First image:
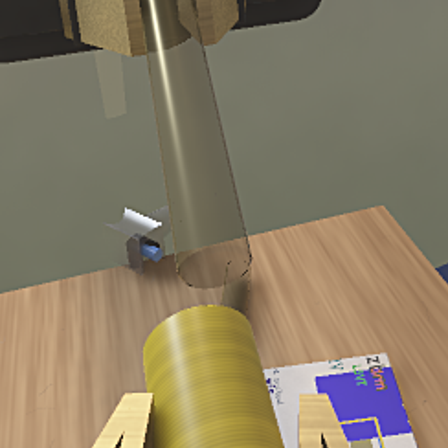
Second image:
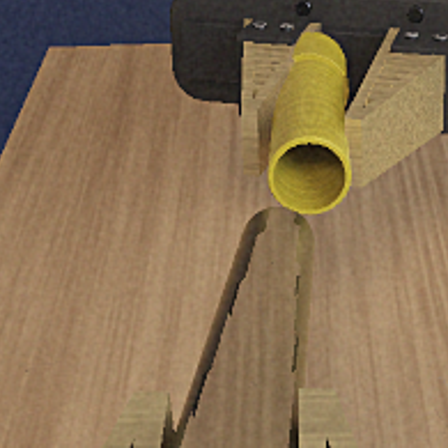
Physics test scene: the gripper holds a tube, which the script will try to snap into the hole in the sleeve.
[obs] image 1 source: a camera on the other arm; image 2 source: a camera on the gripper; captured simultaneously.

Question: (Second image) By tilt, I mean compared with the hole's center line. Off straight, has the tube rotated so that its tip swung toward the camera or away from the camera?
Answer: Away from the camera

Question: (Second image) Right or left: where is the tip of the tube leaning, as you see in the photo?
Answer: right

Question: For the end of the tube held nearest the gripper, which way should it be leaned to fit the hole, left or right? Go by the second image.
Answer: right

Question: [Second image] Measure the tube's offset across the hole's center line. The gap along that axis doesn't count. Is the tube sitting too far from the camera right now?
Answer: Yes

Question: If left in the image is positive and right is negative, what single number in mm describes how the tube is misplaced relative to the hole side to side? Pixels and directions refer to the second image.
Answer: +6.0 mm

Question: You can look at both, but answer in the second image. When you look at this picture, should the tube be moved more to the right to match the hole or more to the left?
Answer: right

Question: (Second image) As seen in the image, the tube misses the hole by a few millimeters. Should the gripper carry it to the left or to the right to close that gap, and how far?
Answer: To the right, 6.0 mm
